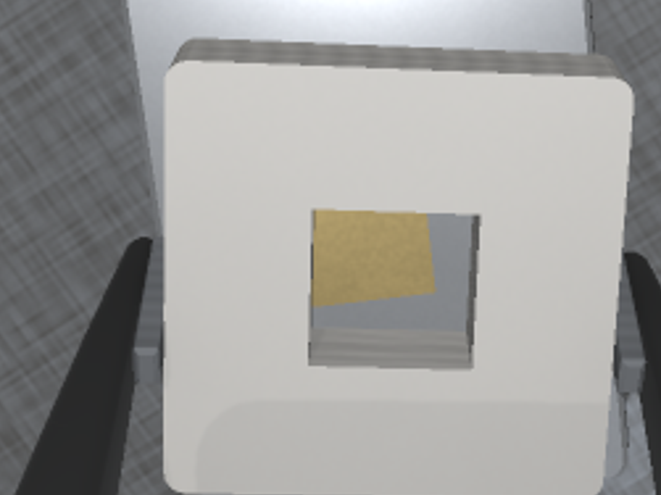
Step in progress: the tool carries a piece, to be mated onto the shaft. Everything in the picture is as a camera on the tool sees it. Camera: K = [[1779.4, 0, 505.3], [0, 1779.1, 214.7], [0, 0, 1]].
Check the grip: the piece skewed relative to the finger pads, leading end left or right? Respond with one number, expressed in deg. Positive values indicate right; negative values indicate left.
0
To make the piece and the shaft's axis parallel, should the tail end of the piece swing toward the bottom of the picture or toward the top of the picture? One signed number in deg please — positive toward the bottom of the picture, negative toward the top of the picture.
-3
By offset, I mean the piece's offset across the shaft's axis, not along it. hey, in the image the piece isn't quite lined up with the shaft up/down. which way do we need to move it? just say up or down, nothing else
down
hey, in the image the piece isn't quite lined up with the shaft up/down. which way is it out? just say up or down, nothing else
up
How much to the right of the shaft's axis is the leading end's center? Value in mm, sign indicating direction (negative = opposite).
2.4
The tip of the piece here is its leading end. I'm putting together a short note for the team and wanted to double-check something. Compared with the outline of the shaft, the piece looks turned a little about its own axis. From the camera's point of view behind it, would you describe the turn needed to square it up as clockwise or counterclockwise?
Counterclockwise
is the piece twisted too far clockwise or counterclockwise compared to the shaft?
clockwise
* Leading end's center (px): (392, 255)
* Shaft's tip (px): (366, 240)
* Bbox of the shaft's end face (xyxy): [295, 172, 435, 307]
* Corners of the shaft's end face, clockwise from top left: (295, 186), (422, 172), (435, 292), (311, 307)
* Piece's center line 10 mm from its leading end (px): (393, 290)
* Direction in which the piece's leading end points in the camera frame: [-0.07, -0.30, 0.95]
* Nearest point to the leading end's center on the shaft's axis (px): (368, 300)
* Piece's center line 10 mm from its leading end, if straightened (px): (394, 284)
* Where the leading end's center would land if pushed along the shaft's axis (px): (387, 200)
